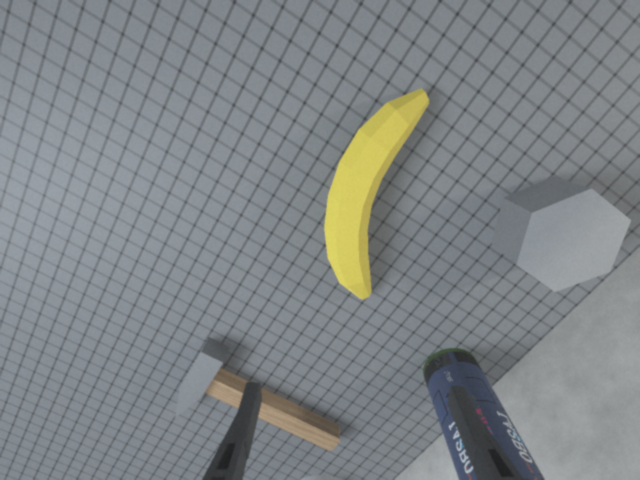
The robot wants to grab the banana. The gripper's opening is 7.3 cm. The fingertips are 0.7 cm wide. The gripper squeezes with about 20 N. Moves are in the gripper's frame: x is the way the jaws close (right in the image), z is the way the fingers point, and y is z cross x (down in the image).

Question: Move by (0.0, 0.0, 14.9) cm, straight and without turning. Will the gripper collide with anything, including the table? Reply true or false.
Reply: false
